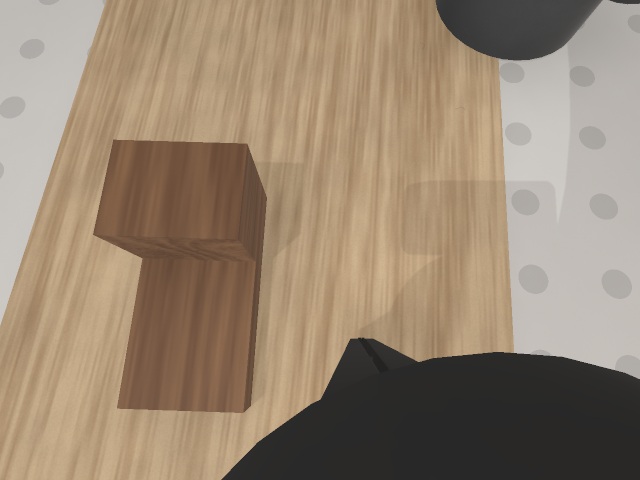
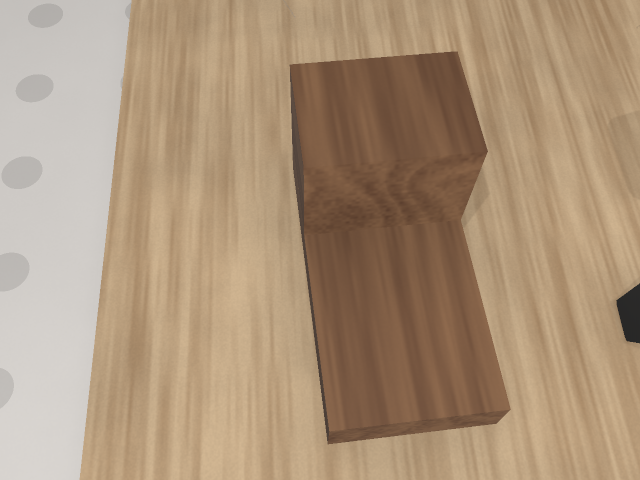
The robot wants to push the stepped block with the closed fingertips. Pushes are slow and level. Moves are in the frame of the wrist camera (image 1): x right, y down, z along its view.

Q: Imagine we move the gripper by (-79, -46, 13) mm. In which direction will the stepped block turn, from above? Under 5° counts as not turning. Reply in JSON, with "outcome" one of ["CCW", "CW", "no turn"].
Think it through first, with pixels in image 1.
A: The push goes from (361, 351) to (194, 247).
In image 1, it goes mostly left.
The center of mass is at (196, 253). Projected to the push's height, it's at (204, 259).
The push's line passes through the center of mass.
Pushing left, through the center of mass, slides it with almost no turn.
Answer: {"outcome": "no turn"}
